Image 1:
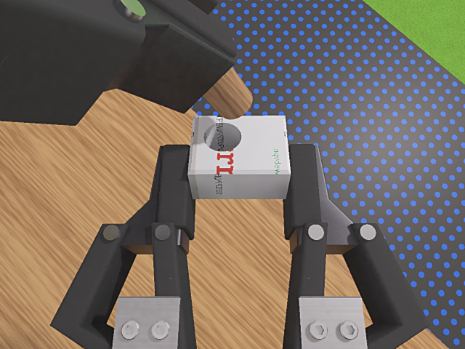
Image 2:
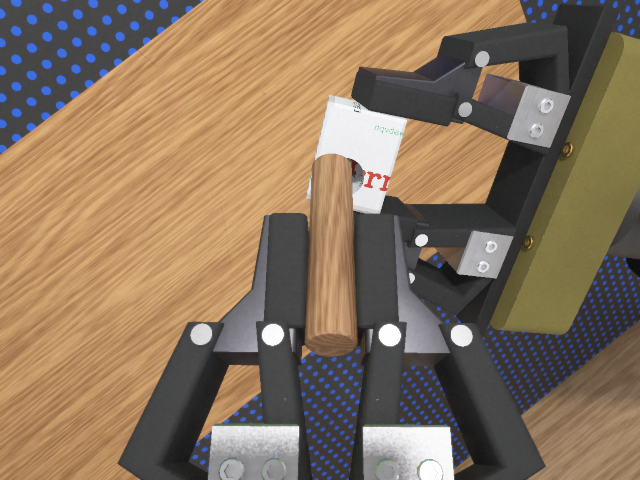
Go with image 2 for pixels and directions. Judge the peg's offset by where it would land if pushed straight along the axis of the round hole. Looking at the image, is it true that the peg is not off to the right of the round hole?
Yes

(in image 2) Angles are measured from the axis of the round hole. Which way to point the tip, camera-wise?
Away from the camera.

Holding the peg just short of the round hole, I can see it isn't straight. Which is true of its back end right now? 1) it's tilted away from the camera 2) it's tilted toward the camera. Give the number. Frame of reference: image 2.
1

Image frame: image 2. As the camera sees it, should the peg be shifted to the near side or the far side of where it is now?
the far side

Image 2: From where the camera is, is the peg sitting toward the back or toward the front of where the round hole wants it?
front

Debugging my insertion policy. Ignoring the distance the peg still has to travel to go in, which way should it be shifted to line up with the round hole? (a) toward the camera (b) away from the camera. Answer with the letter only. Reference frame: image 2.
b
